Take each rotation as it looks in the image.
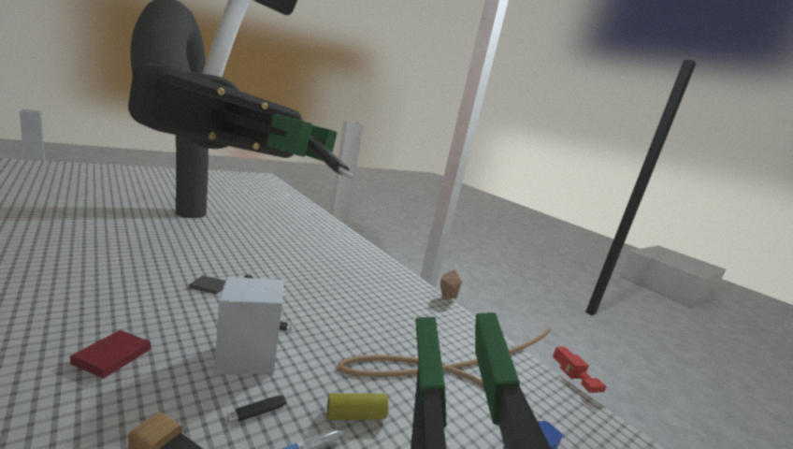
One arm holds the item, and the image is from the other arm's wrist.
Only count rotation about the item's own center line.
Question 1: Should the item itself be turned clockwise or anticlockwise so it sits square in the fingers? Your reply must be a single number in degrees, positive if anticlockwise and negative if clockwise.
+11.4
